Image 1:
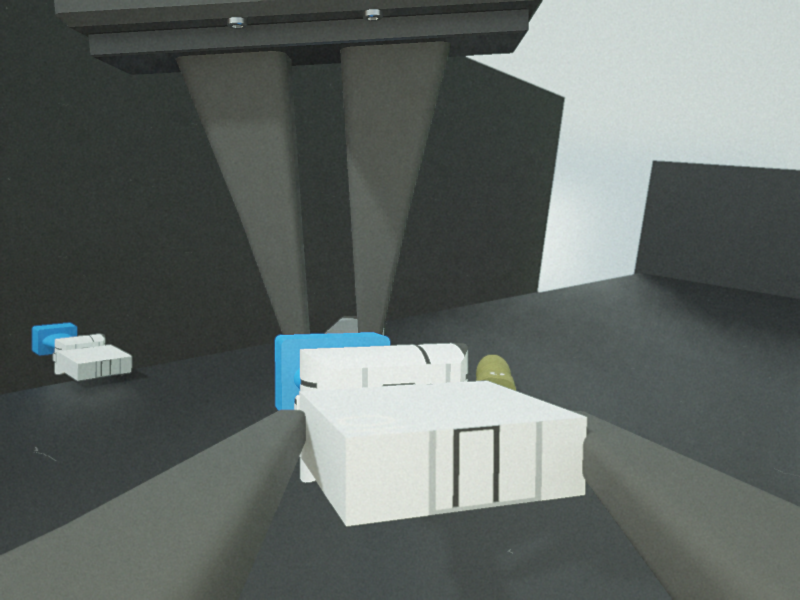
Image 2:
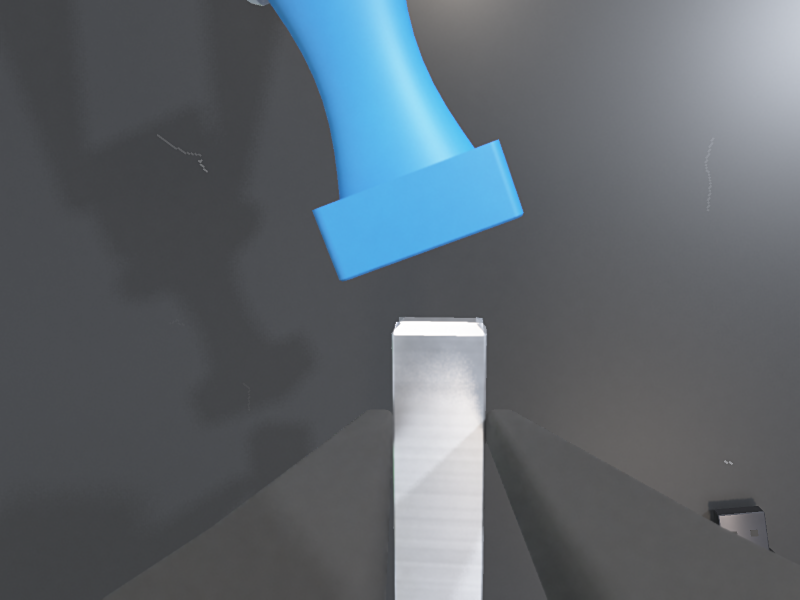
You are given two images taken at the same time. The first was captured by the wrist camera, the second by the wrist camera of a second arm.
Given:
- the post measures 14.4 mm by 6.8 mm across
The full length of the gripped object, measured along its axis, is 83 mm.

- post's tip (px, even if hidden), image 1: [328, 382]
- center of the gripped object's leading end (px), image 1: [327, 370]
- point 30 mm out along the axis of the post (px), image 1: [312, 408]
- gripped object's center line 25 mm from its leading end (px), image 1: [353, 387]
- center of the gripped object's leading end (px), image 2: [431, 242]
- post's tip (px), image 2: [439, 319]
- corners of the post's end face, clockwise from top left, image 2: [399, 315], [482, 316], [482, 324], [395, 323]
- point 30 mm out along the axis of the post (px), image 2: [440, 119]
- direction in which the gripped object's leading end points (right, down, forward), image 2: [0.35, 0.92, 0.16]
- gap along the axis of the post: 12.4 mm
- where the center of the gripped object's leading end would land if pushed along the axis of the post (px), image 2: [431, 327]
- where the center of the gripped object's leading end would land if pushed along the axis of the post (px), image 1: [333, 362]
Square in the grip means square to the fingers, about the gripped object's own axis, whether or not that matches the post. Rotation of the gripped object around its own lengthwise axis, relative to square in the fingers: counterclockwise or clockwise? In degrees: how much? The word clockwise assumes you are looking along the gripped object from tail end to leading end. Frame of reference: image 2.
0°
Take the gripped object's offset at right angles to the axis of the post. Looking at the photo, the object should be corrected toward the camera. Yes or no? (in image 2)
No
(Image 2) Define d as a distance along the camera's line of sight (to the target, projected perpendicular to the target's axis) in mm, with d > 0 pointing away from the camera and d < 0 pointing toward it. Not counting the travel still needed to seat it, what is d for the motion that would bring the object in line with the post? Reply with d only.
5.5
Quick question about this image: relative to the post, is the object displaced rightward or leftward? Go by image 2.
It's displaced leftward.
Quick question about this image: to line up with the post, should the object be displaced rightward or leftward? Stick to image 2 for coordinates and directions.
It should be displaced rightward.
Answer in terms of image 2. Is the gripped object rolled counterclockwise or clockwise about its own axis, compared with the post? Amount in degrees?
3° counterclockwise
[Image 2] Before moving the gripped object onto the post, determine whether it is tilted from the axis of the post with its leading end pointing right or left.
right
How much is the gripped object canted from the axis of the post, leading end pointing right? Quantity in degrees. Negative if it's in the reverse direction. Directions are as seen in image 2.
+20
